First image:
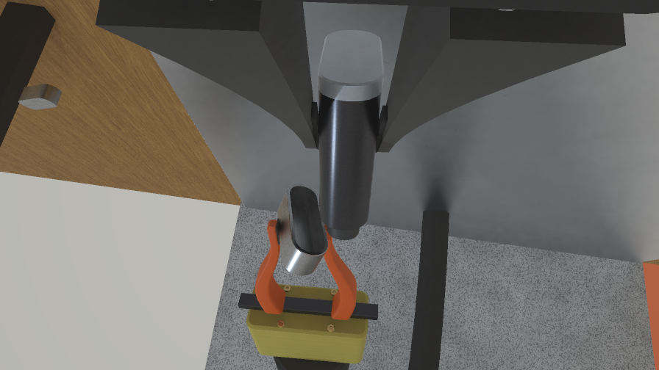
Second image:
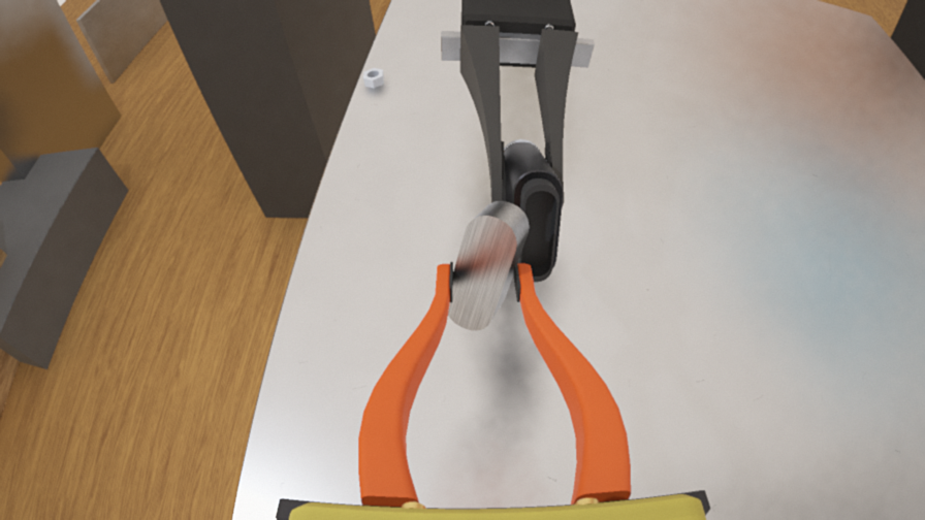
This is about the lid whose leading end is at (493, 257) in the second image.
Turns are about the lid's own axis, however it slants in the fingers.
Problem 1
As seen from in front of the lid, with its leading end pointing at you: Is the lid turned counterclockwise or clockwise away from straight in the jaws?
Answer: Counterclockwise
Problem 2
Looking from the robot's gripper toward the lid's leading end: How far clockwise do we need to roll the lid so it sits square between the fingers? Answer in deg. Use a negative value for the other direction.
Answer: -15
